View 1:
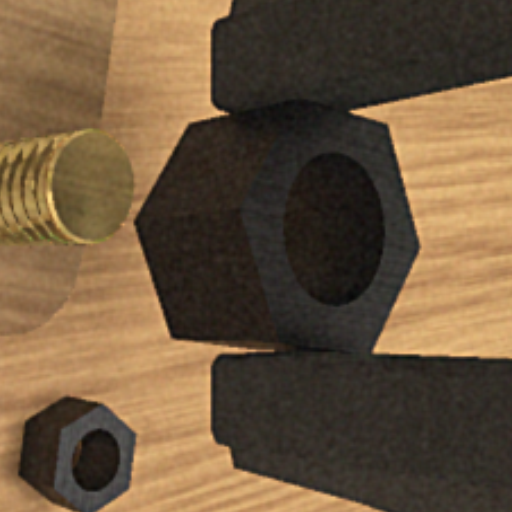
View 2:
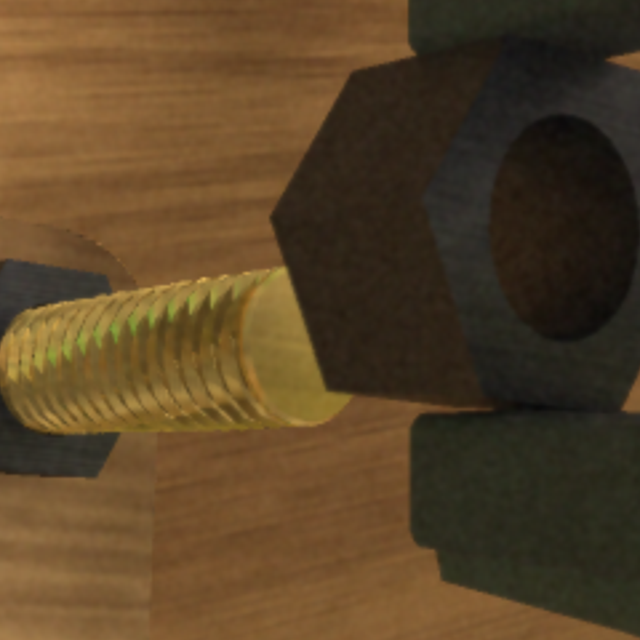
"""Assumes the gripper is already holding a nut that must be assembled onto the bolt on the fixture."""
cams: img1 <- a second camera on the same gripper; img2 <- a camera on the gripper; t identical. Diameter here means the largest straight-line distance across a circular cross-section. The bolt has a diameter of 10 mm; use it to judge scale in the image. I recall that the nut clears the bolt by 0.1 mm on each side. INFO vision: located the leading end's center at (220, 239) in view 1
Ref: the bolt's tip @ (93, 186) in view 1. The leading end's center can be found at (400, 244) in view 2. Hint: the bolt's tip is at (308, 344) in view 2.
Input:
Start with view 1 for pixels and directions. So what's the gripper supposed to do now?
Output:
Swing the nut's rear end 4° toward the bottom of the picture, pivoting on its leading end. Move the nut 4.7 mm toward the top of the picture and 3.2 mm nearer to the camera. Then slide it straight on.
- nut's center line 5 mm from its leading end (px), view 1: (284, 233)
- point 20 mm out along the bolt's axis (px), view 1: (338, 164)
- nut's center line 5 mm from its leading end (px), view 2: (492, 235)
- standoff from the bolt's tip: 9.3 mm
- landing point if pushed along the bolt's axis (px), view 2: (258, 268)
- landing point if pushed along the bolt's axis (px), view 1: (122, 241)
